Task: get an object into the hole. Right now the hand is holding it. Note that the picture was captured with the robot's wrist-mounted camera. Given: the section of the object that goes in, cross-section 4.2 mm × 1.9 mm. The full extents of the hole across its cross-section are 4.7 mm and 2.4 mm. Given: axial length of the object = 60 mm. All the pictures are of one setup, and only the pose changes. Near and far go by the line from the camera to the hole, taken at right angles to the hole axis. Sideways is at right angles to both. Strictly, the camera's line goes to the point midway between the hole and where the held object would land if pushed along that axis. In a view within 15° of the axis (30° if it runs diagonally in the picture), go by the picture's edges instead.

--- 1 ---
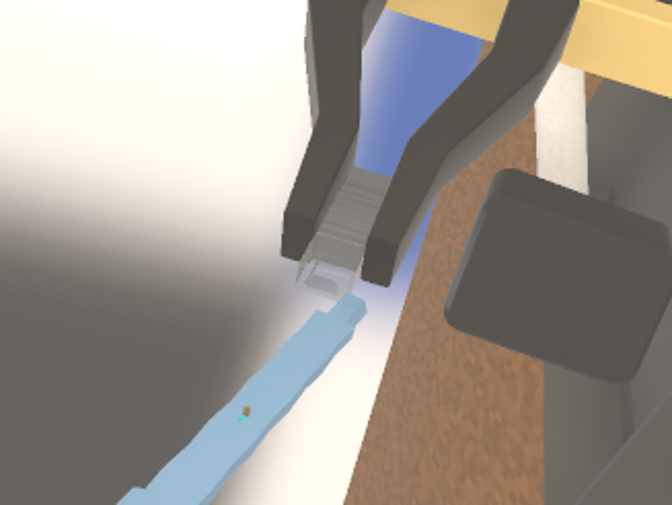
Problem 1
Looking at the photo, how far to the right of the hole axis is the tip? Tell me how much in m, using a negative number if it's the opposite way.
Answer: 0.005
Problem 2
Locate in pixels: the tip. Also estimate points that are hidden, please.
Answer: (354, 301)
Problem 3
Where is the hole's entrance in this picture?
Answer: (322, 284)

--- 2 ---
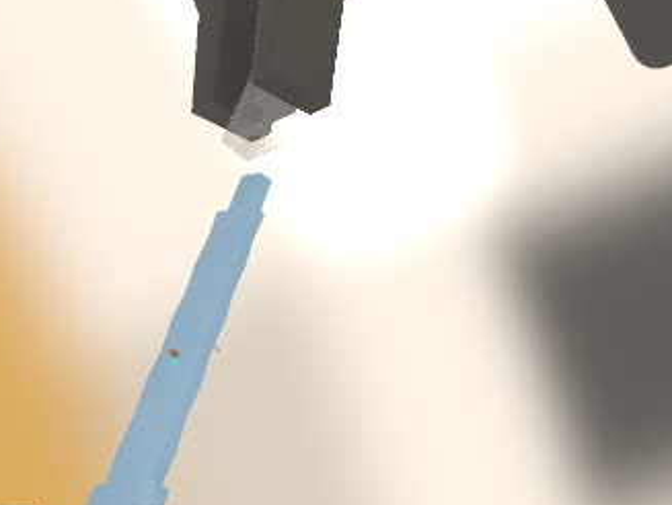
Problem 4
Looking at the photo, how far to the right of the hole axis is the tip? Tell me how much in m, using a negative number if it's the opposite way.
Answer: 0.002
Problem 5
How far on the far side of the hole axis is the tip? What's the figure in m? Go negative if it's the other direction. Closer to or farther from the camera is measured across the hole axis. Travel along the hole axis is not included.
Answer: -0.008
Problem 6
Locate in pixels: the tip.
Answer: (254, 178)
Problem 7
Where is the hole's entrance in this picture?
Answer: (251, 143)

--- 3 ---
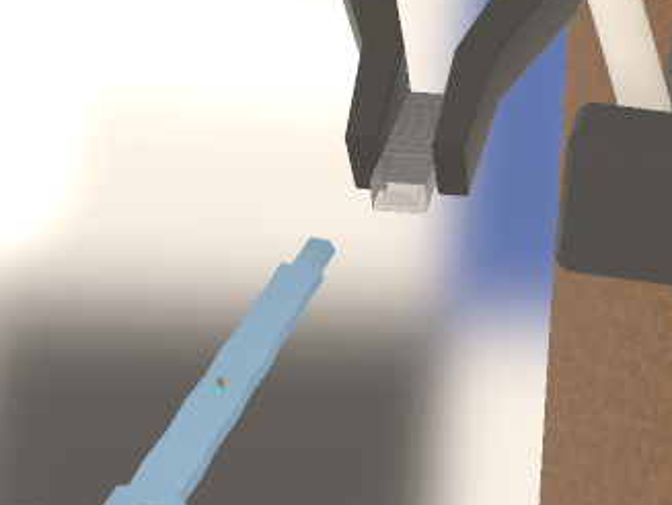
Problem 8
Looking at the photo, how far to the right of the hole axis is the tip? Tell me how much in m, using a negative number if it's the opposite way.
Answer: -0.007
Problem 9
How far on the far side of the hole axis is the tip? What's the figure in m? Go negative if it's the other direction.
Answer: 0.008
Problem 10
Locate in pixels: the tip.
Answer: (320, 243)
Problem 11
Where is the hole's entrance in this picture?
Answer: (397, 198)

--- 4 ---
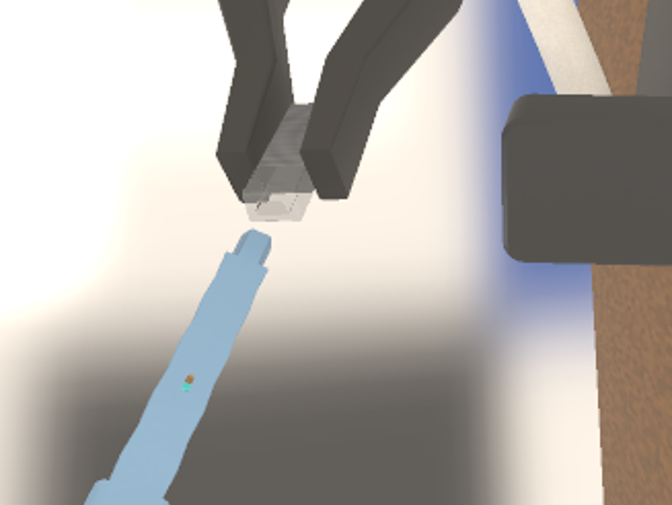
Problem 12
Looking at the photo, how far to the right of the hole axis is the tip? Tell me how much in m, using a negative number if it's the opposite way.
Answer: 0.000
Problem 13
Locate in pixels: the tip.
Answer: (259, 236)
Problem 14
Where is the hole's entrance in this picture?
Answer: (271, 208)

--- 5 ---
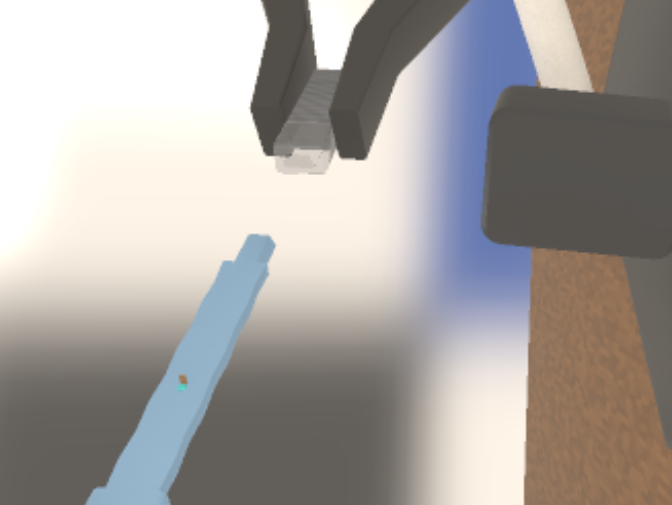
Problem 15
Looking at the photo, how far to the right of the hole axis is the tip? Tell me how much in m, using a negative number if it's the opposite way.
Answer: 0.000
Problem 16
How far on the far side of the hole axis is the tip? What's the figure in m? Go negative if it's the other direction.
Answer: 0.000
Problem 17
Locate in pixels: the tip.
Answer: (259, 239)
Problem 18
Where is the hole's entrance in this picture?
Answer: (298, 161)

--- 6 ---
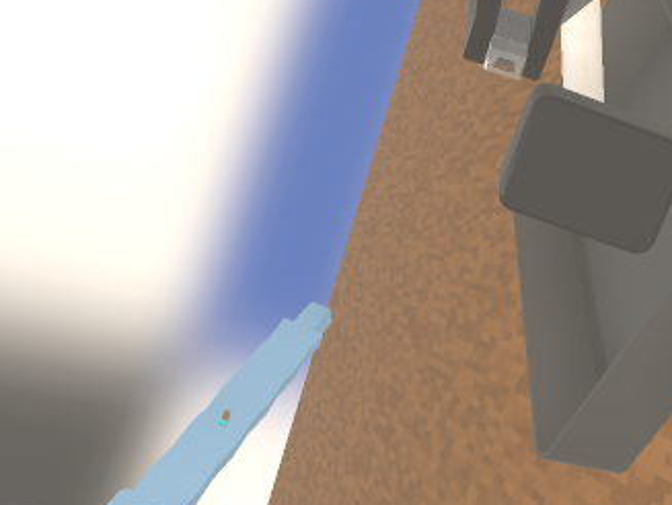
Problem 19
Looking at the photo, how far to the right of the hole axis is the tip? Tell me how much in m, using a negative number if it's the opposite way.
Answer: -0.018
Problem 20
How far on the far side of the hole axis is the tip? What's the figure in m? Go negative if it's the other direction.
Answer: 0.014
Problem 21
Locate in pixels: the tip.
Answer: (319, 310)
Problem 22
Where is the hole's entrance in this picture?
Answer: (504, 64)

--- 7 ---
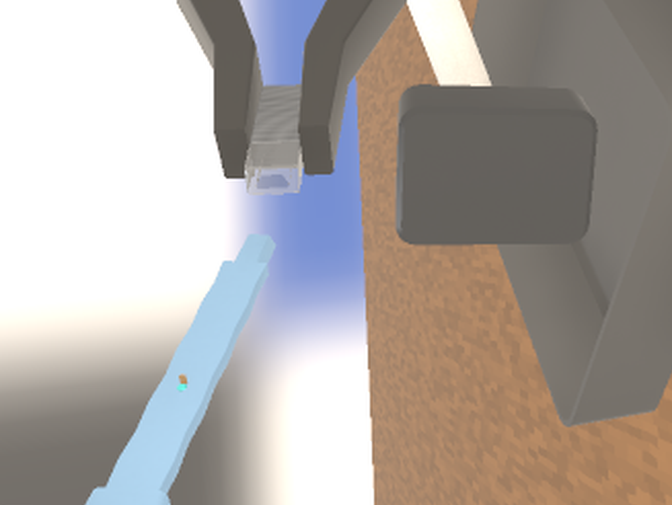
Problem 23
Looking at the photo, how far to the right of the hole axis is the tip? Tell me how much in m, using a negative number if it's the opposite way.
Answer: 0.000
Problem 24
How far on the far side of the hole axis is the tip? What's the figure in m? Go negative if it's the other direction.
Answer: -0.001
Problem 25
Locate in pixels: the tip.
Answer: (259, 239)
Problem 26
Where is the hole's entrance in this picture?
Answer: (272, 181)
